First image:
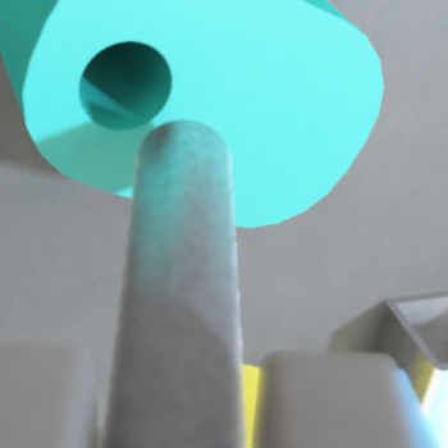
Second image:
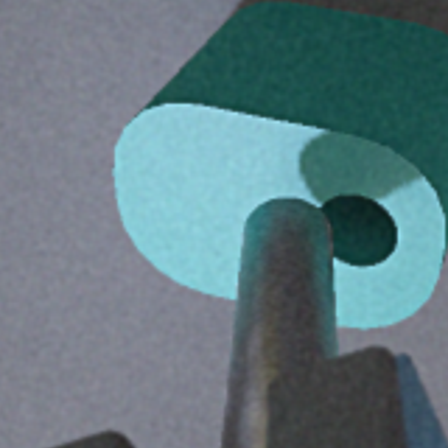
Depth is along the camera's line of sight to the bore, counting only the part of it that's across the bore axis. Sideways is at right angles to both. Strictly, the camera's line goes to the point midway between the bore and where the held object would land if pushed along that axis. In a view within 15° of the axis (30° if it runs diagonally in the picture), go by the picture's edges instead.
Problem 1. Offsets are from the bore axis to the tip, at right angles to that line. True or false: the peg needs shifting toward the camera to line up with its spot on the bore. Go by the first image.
True
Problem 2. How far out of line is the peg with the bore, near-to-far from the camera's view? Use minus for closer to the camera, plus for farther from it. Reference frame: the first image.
+6.3 mm
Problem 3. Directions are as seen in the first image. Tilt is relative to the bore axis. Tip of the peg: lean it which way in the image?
Left
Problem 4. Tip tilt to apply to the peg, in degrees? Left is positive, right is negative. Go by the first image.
+15°
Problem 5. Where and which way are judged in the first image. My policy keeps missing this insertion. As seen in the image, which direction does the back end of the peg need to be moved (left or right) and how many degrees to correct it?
Right, 15 degrees
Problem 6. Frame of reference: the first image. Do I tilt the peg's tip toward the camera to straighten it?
Yes.
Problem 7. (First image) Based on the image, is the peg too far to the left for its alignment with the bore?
No
